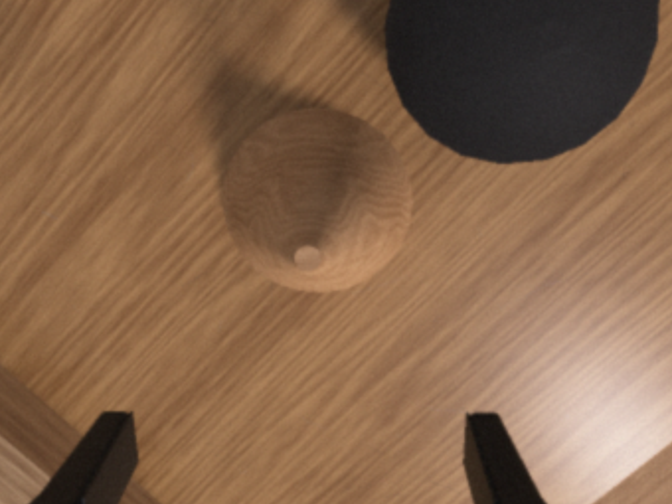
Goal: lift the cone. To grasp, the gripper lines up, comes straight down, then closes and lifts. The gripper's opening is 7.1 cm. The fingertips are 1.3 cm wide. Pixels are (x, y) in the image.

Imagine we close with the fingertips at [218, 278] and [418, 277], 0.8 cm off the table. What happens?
It slips out of the fingers as they lift.
